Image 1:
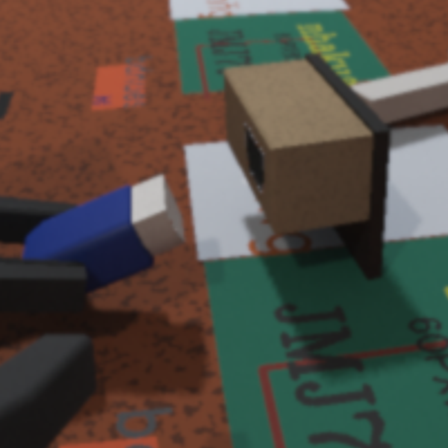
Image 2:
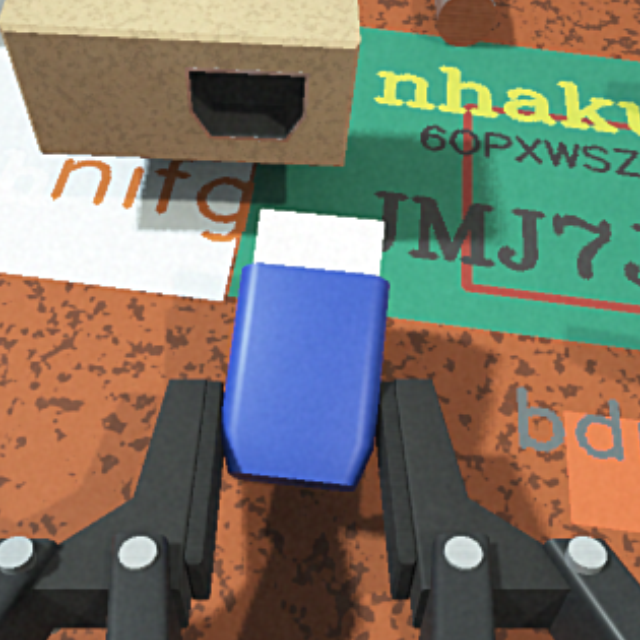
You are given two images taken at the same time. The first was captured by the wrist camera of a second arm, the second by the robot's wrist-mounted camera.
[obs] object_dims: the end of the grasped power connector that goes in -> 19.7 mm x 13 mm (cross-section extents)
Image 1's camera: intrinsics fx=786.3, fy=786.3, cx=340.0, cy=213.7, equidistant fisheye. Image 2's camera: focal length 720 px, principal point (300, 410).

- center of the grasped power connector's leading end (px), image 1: (173, 210)
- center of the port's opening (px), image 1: (254, 161)
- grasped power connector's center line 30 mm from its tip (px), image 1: (74, 252)
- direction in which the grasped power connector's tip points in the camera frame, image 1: [0.93, -0.38, 0.03]
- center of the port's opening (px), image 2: (247, 106)
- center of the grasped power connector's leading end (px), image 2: (322, 232)
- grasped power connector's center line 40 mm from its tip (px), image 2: (294, 467)
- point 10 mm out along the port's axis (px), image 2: (245, 144)
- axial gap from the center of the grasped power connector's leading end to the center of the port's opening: 25.8 mm
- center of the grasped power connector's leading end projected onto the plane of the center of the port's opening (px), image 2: (320, 128)
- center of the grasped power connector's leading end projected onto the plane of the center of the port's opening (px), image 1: (267, 195)
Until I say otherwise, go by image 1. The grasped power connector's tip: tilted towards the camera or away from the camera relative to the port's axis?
towards
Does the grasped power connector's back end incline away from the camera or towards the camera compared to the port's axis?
away
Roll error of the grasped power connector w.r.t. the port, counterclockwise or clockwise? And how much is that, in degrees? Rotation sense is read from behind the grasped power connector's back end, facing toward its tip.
counterclockwise, 3°
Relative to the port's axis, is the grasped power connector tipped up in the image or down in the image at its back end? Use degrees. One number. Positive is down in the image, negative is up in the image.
14
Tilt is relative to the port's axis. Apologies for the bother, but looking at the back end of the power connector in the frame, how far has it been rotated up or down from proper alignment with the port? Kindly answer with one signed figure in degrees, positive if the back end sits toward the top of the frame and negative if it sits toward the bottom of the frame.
-14°
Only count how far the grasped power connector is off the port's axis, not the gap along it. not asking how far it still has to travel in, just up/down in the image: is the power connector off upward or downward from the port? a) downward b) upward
a
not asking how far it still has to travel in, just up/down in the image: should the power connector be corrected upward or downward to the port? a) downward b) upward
b
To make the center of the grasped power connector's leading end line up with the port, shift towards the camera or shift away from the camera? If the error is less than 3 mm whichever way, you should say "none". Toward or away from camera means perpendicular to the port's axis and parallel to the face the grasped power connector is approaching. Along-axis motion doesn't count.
away
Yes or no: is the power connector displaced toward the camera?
Yes
